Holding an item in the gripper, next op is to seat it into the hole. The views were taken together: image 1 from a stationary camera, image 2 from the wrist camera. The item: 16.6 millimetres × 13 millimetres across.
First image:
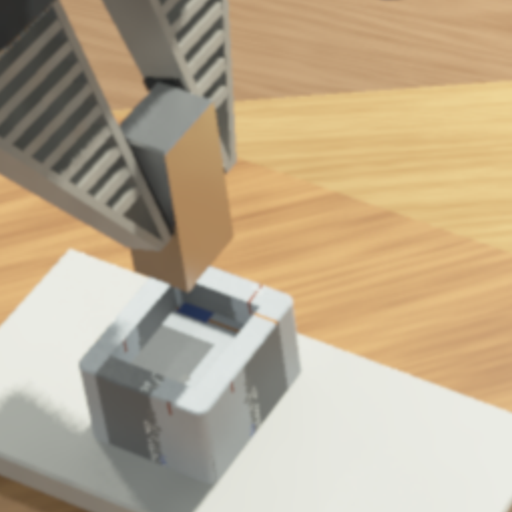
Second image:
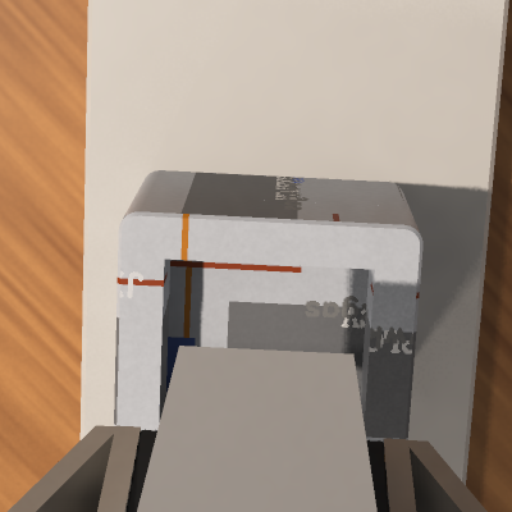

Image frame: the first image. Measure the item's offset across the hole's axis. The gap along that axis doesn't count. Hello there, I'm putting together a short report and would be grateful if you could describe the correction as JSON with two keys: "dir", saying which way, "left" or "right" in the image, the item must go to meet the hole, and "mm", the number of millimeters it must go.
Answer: {"dir": "left", "mm": 2.2}
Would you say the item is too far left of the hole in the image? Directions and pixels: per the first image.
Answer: No
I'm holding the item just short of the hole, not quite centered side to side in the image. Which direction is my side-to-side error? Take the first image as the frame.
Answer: Rightward.
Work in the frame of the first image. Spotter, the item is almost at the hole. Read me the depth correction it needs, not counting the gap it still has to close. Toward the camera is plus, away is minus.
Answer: -2.1 mm
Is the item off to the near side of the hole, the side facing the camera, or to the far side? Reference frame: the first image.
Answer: near
